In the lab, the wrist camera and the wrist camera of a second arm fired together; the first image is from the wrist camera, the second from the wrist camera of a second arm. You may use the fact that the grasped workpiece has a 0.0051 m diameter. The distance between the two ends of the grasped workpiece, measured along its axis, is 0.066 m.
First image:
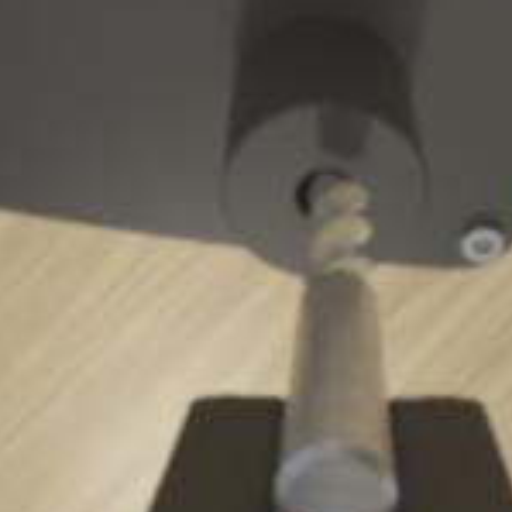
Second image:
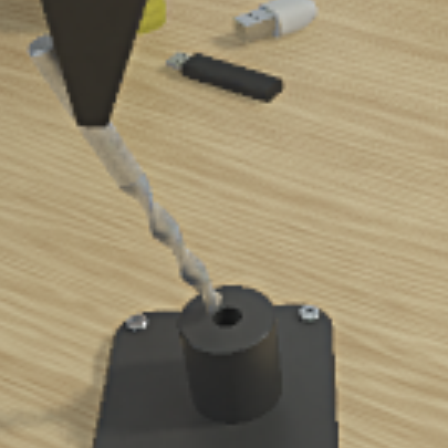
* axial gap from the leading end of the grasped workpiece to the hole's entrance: 2.9 mm

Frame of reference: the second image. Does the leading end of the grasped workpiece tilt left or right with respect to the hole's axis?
right

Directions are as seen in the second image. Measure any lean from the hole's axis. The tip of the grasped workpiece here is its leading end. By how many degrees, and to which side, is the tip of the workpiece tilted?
18° to the right
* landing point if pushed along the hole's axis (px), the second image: (215, 314)
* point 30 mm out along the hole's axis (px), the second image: (210, 201)
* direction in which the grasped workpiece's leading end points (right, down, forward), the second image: [0.25, 0.65, 0.72]
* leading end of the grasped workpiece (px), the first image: (339, 191)

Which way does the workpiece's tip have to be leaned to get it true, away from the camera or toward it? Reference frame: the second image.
Toward

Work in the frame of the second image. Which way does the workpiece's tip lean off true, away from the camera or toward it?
Away
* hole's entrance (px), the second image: (226, 316)
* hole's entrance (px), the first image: (325, 196)
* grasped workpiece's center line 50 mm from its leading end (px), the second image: (91, 119)

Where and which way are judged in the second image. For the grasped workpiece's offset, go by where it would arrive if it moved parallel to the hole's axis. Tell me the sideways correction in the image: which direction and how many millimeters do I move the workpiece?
Right, 2.1 mm

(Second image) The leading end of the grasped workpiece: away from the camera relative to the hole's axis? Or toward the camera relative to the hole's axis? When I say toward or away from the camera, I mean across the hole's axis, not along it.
away
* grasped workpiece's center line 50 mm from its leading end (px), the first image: (337, 375)
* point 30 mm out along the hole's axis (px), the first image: (334, 389)
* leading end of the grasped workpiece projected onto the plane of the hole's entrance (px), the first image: (338, 176)
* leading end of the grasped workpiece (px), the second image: (214, 304)

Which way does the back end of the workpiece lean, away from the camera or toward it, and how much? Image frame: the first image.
Toward the camera, 18 degrees.

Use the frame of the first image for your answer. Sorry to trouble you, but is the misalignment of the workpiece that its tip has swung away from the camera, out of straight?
Yes
